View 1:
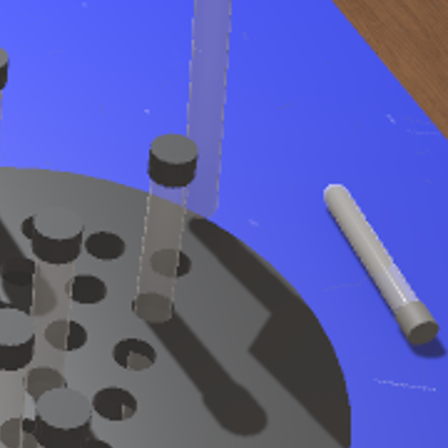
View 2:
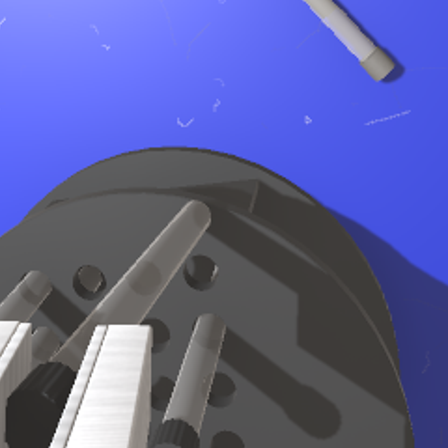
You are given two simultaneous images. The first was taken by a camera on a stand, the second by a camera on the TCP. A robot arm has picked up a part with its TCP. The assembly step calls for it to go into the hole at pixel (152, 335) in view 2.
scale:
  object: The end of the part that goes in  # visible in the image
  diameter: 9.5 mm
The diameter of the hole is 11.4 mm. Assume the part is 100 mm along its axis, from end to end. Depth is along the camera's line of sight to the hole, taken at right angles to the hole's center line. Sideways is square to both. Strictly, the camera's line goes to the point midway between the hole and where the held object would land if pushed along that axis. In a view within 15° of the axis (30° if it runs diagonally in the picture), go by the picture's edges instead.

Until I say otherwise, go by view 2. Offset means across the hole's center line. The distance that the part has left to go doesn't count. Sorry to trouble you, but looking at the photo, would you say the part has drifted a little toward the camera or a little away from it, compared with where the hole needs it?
toward
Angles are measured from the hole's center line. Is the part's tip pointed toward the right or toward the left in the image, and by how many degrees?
Toward the right, 6°
